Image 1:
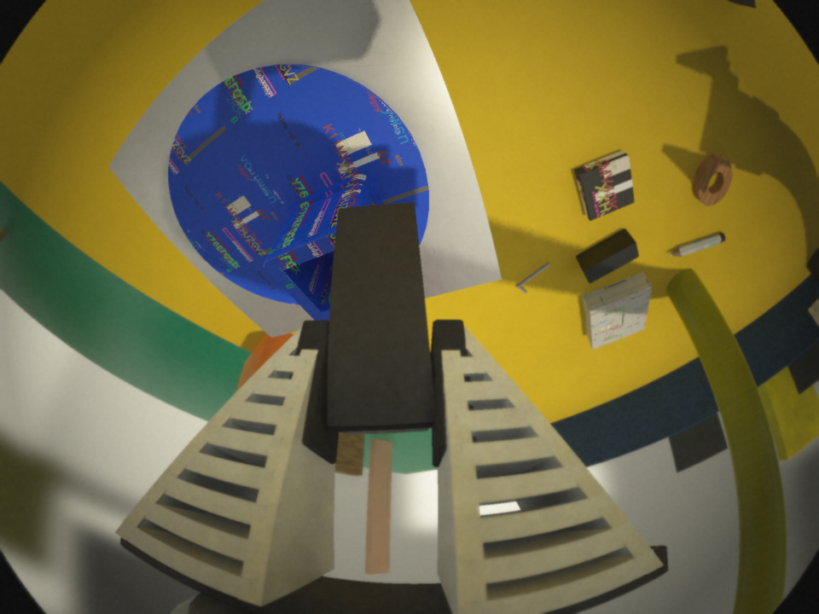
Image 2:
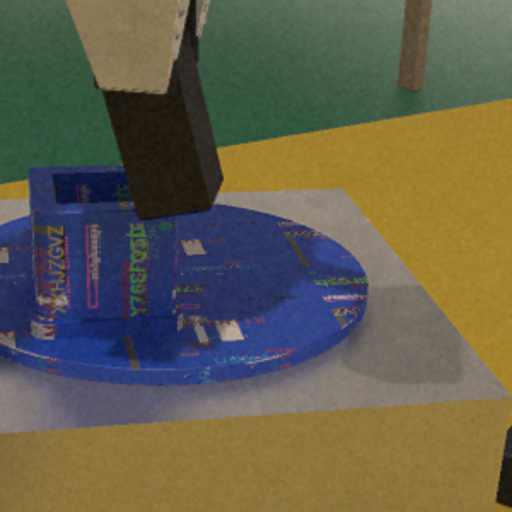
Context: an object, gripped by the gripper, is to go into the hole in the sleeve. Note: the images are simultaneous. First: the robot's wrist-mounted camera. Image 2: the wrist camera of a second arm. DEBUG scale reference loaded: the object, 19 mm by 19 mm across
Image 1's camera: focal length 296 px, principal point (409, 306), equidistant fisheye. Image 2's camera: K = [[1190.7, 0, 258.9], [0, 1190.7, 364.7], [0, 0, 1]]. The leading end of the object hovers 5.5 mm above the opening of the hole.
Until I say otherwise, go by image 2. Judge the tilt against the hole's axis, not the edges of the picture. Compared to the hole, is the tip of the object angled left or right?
Right.
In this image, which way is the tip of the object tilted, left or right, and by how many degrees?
Right, 15 degrees
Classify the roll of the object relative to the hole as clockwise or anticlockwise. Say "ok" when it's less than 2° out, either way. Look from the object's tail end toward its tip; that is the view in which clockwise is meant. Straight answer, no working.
Clockwise
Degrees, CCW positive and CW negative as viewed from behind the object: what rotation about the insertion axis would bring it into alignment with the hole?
20°
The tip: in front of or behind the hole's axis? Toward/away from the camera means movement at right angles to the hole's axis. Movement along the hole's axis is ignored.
In front
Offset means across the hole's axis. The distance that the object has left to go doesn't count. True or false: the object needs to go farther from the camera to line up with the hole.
True
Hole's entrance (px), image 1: (329, 283)
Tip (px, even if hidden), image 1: (379, 226)
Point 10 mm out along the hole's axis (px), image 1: (324, 304)
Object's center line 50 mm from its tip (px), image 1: (385, 419)
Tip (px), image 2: (182, 202)
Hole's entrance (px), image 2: (100, 186)
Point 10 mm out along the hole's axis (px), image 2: (99, 151)
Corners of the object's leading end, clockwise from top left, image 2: (157, 194), (220, 184), (209, 211), (143, 220)
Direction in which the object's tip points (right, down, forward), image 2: [0.21, 0.85, 0.48]
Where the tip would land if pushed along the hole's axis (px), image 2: (182, 222)
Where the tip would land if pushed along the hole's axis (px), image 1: (381, 216)
